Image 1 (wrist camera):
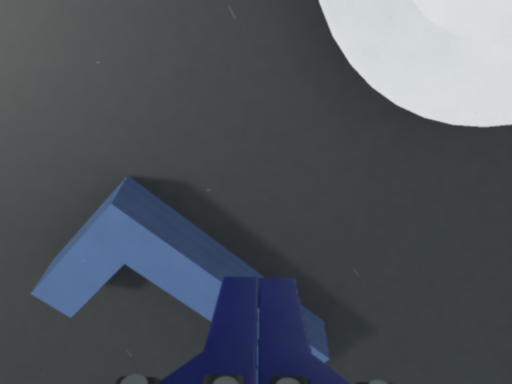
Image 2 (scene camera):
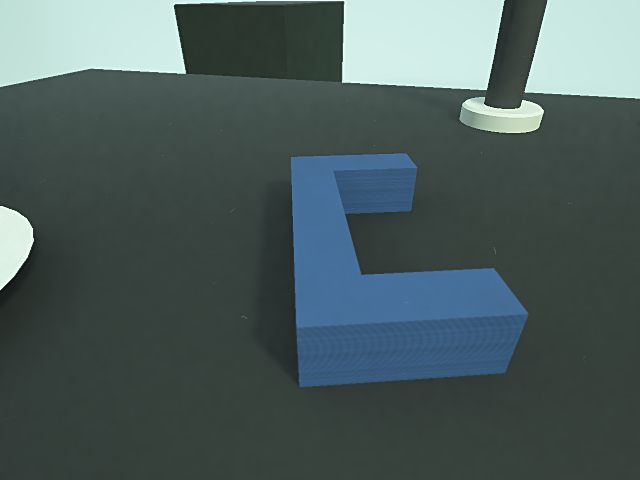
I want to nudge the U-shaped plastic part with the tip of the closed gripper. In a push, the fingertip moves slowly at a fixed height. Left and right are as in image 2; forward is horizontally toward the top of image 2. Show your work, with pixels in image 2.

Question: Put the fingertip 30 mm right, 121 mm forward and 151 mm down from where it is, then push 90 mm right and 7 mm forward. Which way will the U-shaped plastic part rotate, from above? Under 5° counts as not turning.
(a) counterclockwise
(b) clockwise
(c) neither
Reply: Center of mass: (348, 236)
Path: (223, 207) to (351, 202)
Looking along the push, its line passes 61 mm left of the center of mass.
Pushing on the left turns it clockwise.
Answer: b
